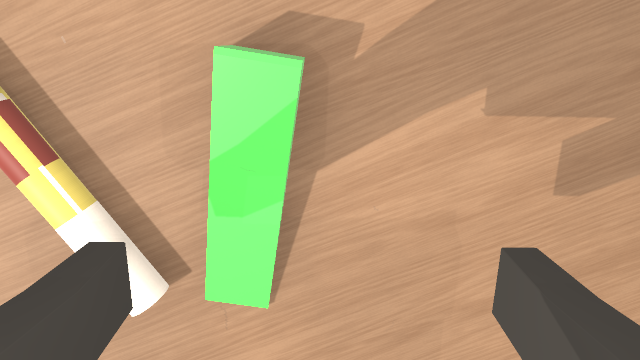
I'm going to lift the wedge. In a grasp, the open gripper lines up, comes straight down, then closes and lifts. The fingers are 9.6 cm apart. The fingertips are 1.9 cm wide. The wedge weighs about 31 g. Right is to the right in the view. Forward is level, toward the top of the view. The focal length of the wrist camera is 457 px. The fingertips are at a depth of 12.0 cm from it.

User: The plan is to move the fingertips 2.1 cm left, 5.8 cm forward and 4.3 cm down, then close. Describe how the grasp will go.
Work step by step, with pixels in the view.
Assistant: Open fingertips: [94, 41] and [401, 47]
Their height above the table: 0.7 cm
Way in: clear.
The fingers overlap it by 2.0 cm from their tips.
Width at the pads: 2.4 cm
Once gripped, the pads press on it head-on.
Weight: about 31 g
Center of mass: [252, 158], 3.3 cm horizontally from the middle of where it's gripped
The pads can hold that.
Answer: It's held firmly, and lifts cleanly.

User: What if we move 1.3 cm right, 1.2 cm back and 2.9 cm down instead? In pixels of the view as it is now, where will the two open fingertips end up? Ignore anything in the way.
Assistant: [208, 265] and [498, 269]

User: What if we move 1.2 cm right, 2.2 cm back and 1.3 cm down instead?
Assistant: [195, 320] and [511, 324]

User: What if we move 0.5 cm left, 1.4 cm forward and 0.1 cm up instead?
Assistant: [103, 227] and [485, 232]

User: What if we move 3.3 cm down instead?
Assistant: [168, 227] and [459, 231]

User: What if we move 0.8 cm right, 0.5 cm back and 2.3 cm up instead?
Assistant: [128, 349] and [571, 354]
